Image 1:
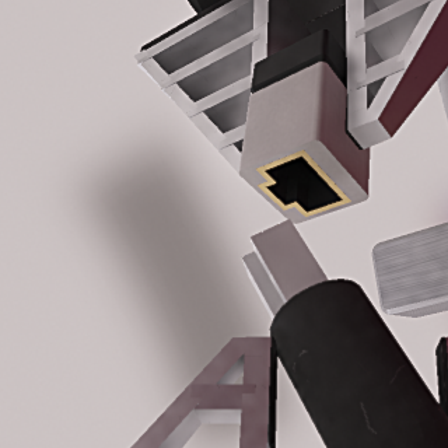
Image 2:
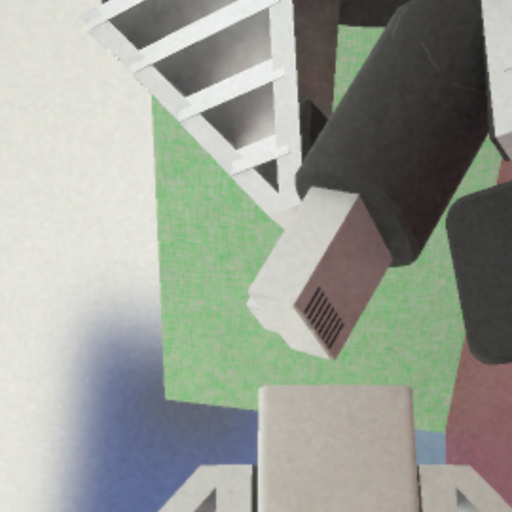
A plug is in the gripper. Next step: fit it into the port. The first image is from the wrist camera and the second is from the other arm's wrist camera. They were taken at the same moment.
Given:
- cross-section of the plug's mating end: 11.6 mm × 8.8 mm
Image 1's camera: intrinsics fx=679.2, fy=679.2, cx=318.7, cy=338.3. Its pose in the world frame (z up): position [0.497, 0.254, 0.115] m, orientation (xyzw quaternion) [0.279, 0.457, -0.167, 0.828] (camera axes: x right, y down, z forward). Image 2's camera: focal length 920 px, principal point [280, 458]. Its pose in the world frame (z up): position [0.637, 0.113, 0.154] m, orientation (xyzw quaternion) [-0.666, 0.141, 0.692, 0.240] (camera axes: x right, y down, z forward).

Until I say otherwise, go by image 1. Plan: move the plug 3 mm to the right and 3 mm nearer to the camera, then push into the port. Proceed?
No. Swing the plug's back end 28° to the left and 13° further from the camera, pivoting on its tip. Roll it 26° anticlockwise, as seen from its back end. Then make that move, and guide it straight in.

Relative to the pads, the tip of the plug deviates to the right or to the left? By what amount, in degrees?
left, 25°
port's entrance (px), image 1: [304, 185]
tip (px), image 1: [276, 251]
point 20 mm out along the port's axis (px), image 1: [295, 293]
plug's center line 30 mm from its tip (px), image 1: [366, 401]
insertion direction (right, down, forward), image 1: [0.06, -0.90, 0.44]
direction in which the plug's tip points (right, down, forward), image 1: [-0.43, -0.73, 0.53]
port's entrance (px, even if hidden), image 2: [331, 419]
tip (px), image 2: [291, 328]
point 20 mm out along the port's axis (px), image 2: [328, 262]
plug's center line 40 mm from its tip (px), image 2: [451, 57]
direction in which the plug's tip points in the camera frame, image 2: [-0.49, 0.85, -0.20]
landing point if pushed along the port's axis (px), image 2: [292, 419]
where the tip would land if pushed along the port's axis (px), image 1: [282, 193]

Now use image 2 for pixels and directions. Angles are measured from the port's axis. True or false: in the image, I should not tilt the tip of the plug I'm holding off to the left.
True
